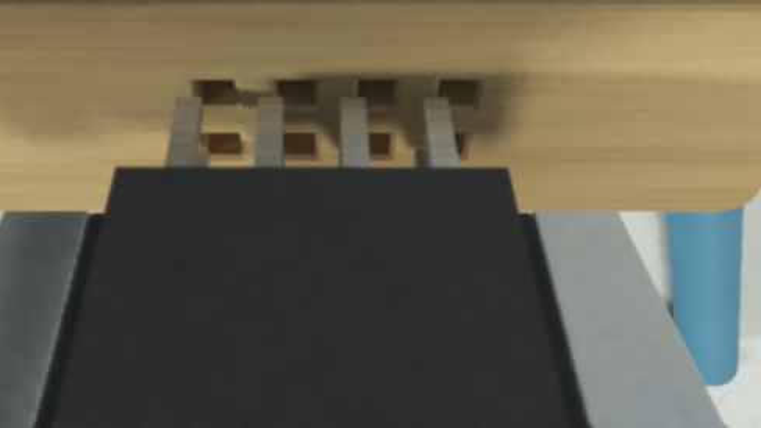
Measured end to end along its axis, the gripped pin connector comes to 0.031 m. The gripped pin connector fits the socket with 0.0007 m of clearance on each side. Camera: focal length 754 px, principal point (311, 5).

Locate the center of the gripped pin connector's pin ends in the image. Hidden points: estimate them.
(311, 131)
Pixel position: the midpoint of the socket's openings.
(335, 122)
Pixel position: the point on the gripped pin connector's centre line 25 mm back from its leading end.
(311, 385)
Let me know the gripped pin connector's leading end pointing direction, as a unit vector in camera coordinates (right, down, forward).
[0.00, -0.65, 0.76]
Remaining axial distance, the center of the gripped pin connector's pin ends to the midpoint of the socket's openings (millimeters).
1.3 mm
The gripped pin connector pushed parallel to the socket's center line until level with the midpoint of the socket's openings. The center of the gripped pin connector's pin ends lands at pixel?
(311, 122)
